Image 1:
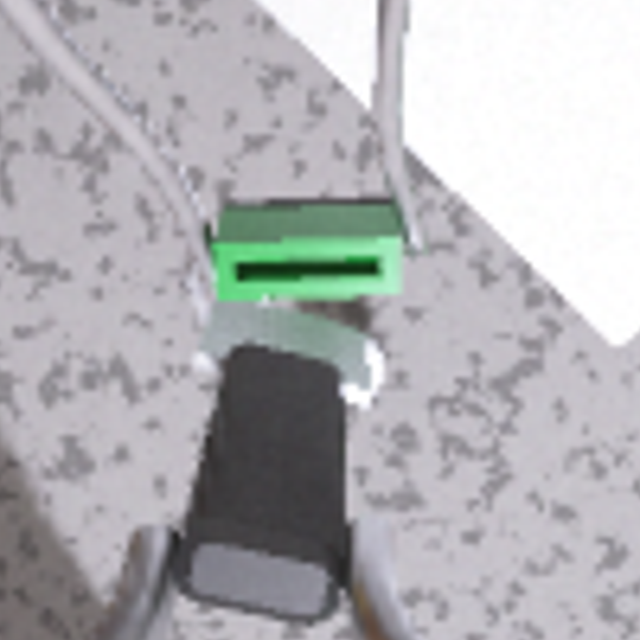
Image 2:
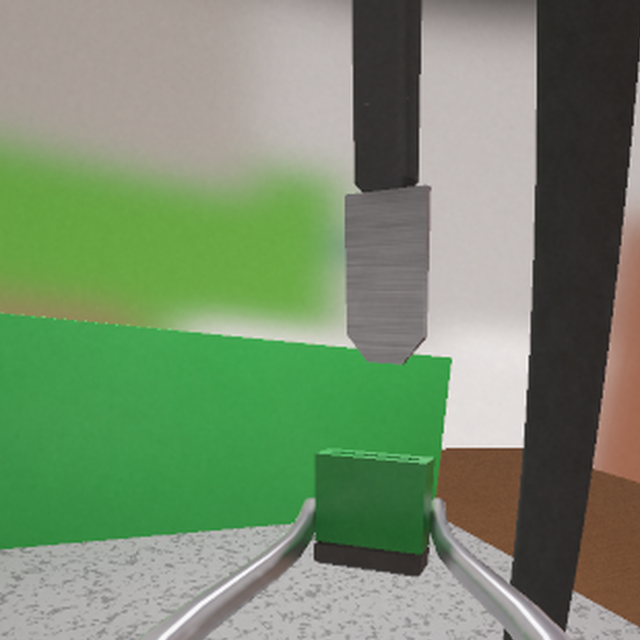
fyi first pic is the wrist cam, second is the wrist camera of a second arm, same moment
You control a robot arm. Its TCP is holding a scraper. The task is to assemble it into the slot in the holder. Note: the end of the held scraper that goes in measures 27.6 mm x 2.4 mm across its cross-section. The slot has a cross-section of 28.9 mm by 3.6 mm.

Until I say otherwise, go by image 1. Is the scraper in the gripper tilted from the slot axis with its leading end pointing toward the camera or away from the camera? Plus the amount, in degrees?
4.6° away
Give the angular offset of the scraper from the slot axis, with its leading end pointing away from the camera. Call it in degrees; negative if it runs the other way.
4.6
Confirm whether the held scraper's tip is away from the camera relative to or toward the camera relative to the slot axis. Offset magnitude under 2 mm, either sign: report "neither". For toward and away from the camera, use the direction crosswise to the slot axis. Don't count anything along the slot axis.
neither
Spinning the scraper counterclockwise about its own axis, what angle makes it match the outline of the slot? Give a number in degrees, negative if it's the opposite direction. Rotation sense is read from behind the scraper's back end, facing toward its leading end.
15.5
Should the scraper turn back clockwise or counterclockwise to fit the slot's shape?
counterclockwise
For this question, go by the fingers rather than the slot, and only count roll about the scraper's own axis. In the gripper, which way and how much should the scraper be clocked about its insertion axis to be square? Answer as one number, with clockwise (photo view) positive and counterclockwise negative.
-15.5°
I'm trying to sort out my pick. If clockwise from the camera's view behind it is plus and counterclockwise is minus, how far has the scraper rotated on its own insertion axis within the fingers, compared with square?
15.5°
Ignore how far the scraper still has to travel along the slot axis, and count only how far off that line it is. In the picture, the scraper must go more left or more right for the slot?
More right
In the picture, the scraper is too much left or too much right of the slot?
Too much left
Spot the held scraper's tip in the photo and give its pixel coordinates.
[290, 313]
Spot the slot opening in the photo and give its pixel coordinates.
[307, 269]
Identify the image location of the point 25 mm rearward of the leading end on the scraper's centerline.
[287, 345]
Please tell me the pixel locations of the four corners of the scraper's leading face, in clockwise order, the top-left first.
[257, 302], [325, 318], [324, 324], [255, 308]
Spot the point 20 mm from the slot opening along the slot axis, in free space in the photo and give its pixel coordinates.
[305, 298]
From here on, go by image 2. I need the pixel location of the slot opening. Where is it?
[375, 455]
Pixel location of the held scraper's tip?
[385, 363]
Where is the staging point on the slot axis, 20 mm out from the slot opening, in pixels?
[377, 392]
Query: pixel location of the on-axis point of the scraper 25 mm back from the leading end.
[385, 276]
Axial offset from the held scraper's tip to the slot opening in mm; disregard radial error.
29.1 mm
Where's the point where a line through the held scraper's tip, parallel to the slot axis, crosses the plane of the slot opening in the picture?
[382, 456]
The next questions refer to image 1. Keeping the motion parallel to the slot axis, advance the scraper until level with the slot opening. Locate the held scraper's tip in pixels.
[295, 270]
